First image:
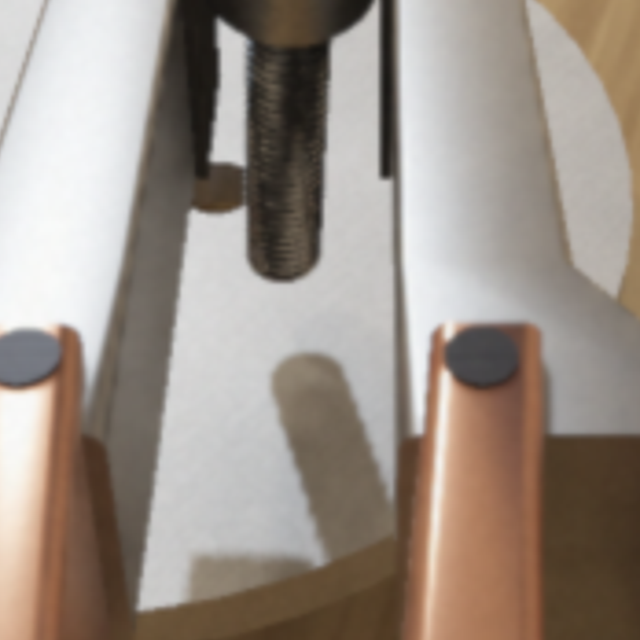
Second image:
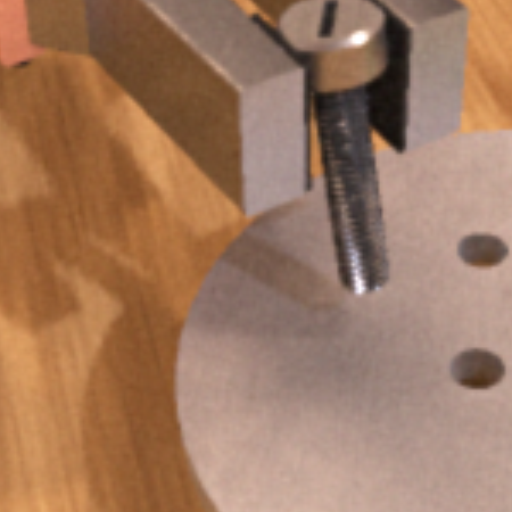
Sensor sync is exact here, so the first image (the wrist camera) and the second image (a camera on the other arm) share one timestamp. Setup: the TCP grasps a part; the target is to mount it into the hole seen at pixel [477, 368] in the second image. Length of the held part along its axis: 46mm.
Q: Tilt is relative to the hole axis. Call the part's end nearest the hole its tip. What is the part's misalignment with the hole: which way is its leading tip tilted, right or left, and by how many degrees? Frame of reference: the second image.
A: Right, 6 degrees
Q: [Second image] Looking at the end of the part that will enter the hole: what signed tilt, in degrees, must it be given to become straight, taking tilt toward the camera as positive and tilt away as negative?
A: -4°
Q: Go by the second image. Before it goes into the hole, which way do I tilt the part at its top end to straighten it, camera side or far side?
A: Camera side
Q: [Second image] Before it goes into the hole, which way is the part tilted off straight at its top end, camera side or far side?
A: Far side
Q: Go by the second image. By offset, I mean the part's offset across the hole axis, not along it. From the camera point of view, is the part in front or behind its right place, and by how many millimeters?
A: Behind, 10.0 mm
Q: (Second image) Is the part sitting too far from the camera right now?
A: Yes
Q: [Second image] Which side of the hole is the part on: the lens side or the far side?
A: the far side
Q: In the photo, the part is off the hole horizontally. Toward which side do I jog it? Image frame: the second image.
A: The right side
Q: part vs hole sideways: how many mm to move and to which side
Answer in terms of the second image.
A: 17.6 mm, right
